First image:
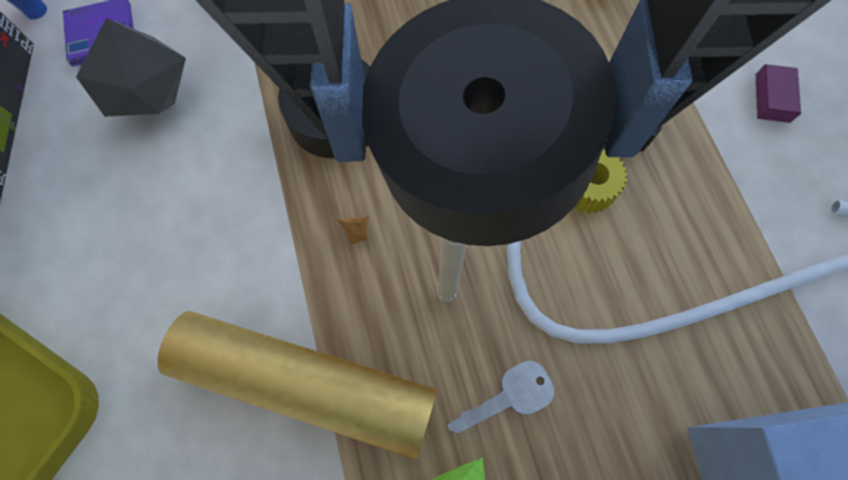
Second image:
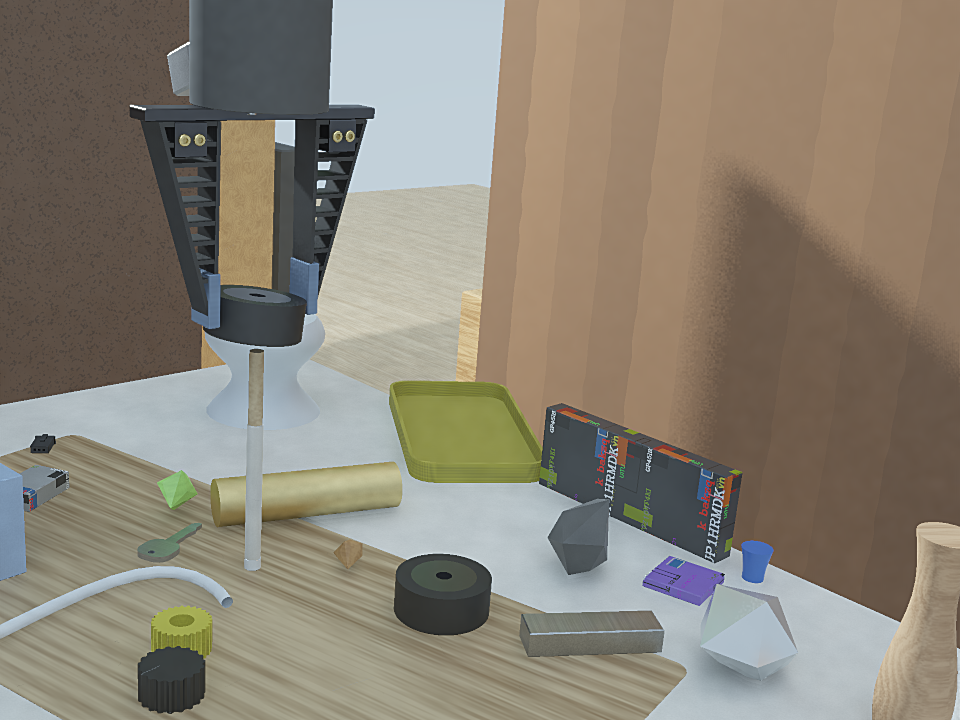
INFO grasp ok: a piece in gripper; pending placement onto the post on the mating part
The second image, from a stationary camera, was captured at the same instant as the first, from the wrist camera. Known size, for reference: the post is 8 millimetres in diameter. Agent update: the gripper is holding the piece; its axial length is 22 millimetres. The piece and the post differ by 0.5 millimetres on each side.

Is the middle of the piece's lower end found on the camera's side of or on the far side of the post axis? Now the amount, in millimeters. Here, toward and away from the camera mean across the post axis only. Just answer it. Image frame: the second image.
Camera's side, 6 mm
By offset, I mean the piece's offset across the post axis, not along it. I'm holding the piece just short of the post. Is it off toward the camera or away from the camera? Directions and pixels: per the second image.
It's off toward the camera.
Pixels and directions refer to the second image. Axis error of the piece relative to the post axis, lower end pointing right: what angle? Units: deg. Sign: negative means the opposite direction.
-6
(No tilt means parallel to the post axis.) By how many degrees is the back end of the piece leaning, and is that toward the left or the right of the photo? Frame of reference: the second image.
6°, toward the right.
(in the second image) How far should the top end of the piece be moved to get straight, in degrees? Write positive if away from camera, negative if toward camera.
-4°
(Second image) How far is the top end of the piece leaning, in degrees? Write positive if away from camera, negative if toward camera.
+4°
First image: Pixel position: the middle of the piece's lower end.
(486, 145)
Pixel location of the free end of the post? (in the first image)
(463, 177)
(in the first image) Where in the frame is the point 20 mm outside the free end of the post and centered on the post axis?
(469, 139)
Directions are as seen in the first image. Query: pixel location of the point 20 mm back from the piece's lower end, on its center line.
(484, 100)
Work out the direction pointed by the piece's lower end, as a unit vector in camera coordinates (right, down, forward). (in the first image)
[0.14, 0.31, 0.94]
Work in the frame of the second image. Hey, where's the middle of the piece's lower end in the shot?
(252, 335)
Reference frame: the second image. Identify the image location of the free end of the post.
(256, 350)
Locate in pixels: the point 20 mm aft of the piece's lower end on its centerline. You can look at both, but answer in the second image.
(257, 298)
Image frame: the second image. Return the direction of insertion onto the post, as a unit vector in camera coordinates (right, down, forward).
[-0.08, 0.95, 0.30]
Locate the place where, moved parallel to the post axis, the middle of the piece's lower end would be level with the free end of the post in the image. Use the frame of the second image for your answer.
(252, 353)
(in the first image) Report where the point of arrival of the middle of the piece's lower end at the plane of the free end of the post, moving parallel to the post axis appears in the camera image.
(482, 164)
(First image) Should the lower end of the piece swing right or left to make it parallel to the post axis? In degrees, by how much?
Left, 7°
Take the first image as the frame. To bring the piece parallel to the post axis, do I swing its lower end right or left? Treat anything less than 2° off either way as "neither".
Left
